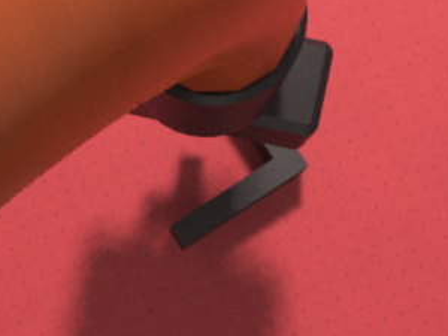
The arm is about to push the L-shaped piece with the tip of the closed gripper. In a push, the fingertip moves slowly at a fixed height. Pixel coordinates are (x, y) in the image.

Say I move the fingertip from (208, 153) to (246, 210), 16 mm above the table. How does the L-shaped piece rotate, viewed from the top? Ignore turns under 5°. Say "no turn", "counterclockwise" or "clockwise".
counterclockwise
